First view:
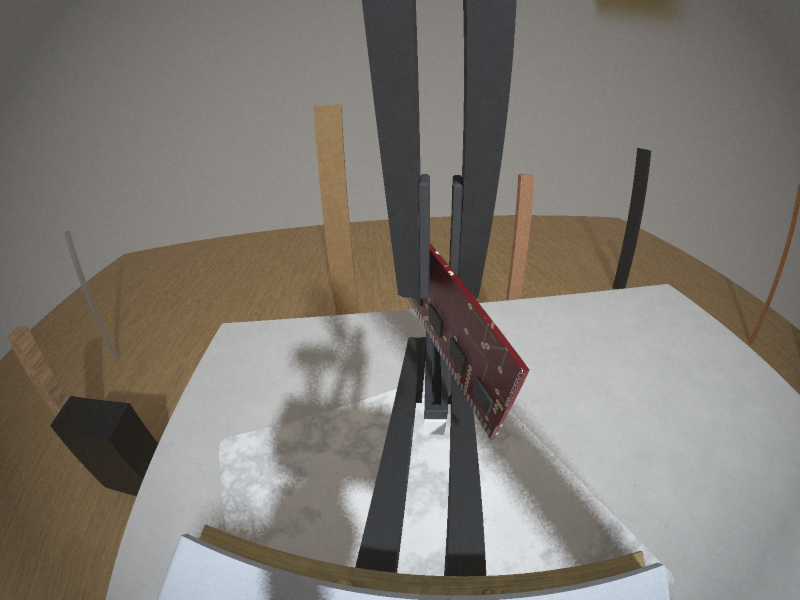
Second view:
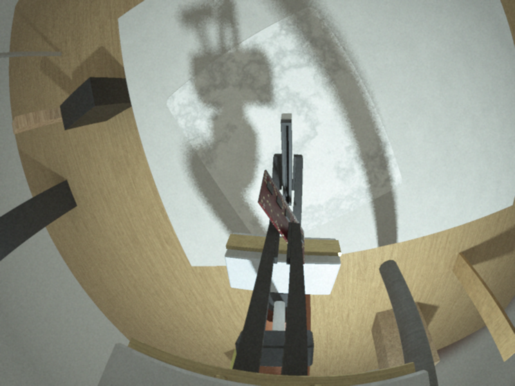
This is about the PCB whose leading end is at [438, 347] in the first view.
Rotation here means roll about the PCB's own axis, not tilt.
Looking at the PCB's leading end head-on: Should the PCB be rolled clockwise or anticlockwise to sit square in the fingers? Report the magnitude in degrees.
28° anticlockwise

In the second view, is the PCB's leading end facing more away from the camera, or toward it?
Away

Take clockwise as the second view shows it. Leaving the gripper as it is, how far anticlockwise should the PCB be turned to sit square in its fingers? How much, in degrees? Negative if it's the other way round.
-28

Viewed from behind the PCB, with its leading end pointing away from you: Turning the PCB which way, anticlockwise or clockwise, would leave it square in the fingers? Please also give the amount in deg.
28° clockwise

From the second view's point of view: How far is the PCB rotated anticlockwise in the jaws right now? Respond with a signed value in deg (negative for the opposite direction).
28
